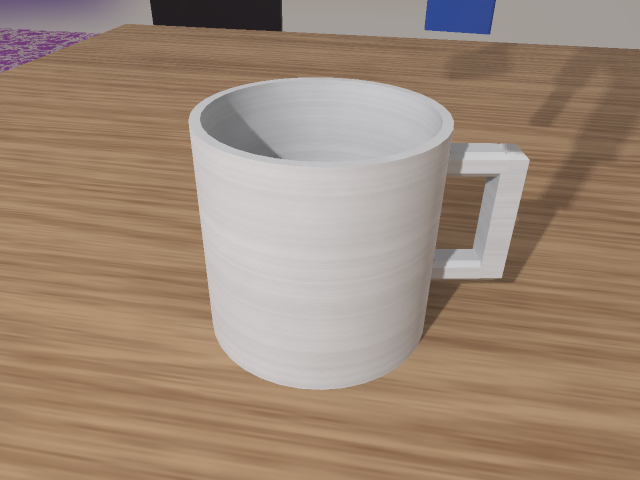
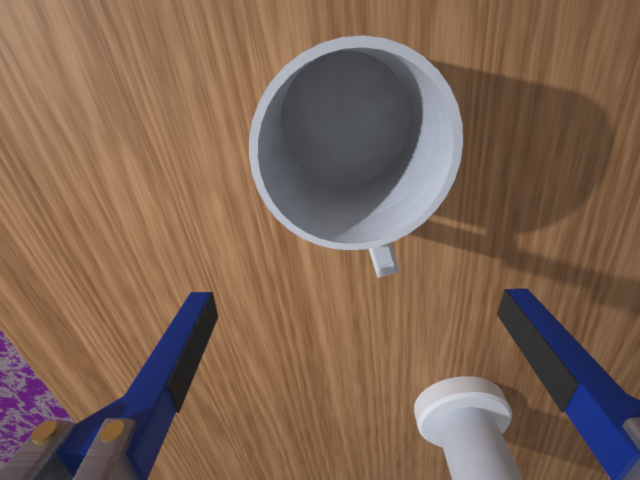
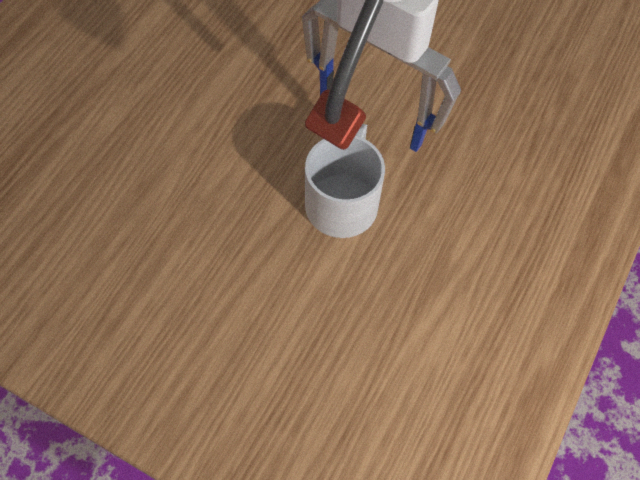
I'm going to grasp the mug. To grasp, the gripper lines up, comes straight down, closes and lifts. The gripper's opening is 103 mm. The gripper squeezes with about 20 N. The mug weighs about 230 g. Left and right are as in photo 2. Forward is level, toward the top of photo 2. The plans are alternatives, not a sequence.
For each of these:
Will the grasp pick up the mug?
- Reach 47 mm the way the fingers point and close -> No
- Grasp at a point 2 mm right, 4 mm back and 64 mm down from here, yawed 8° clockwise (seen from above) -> Yes
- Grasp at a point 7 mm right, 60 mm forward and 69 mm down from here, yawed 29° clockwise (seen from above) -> Yes
